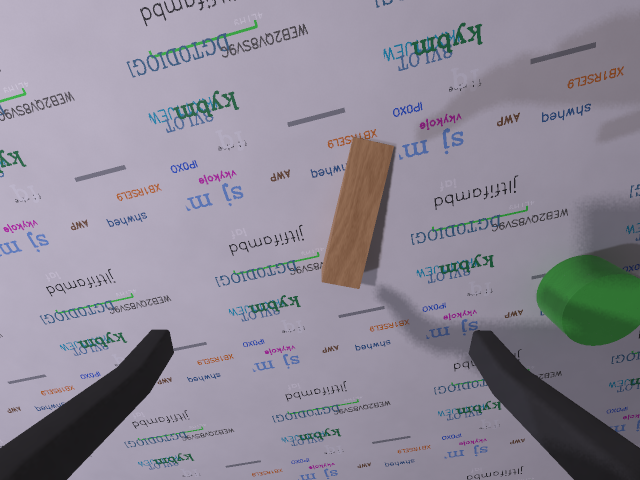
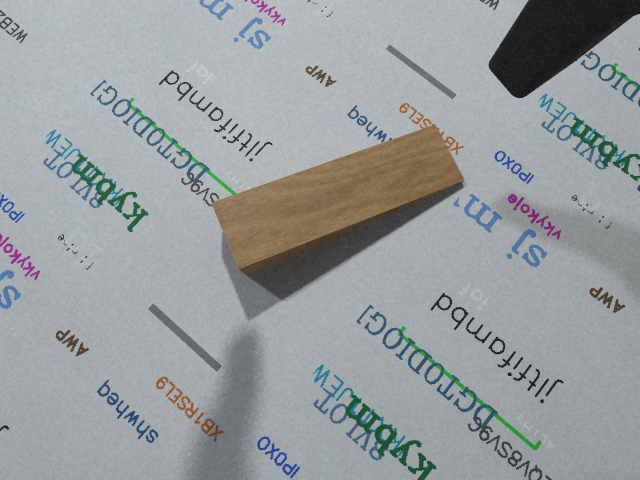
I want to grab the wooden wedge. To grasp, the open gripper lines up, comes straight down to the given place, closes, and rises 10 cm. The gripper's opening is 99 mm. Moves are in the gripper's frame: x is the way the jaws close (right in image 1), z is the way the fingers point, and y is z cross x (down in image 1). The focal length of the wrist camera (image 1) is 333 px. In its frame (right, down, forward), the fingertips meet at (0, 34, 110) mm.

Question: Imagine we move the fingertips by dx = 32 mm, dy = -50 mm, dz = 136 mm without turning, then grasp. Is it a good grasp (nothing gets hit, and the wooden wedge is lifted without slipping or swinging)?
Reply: No

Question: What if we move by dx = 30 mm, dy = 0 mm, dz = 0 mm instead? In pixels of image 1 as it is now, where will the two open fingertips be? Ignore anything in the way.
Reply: (263, 343) and (562, 344)

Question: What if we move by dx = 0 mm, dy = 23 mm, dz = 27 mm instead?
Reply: (206, 342) and (435, 343)

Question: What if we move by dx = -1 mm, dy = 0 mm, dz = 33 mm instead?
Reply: (202, 290) and (436, 291)

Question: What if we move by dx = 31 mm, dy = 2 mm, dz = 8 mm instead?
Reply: (268, 332) and (546, 333)

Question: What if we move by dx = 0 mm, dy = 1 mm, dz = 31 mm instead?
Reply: (202, 295) and (439, 295)

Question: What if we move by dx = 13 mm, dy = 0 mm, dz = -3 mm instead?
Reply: (209, 348) and (515, 349)

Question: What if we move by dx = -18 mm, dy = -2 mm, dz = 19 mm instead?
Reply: (144, 304) and (403, 305)
